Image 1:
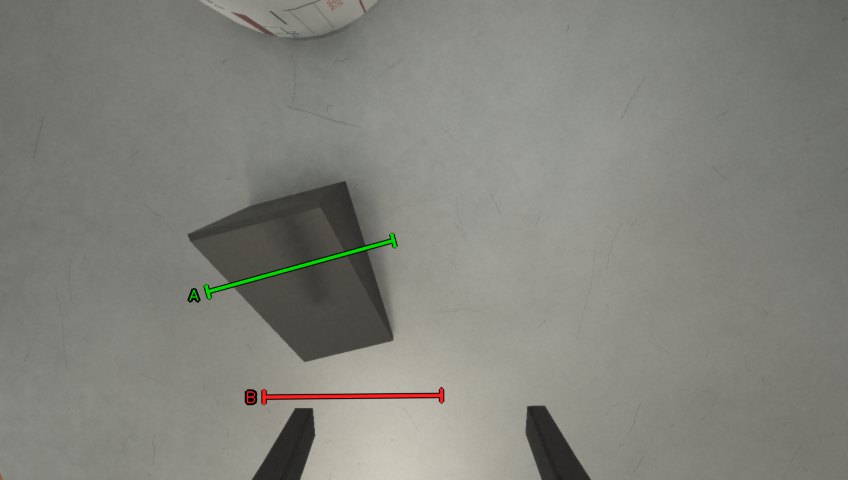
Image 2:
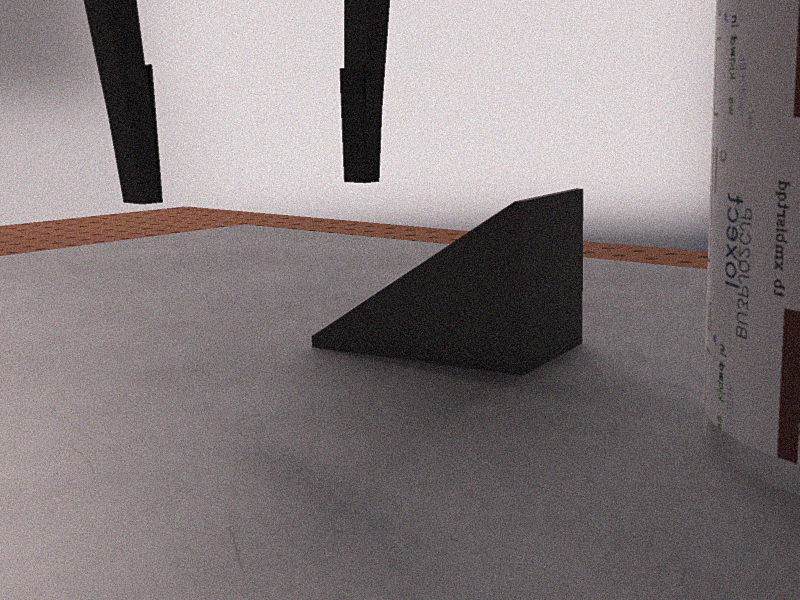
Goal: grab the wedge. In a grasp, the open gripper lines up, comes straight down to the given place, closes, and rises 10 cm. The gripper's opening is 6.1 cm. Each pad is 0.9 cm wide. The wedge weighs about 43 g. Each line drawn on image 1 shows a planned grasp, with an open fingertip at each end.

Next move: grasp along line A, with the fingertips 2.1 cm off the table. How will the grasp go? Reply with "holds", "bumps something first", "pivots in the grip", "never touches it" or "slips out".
holds

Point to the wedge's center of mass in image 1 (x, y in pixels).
(307, 264)
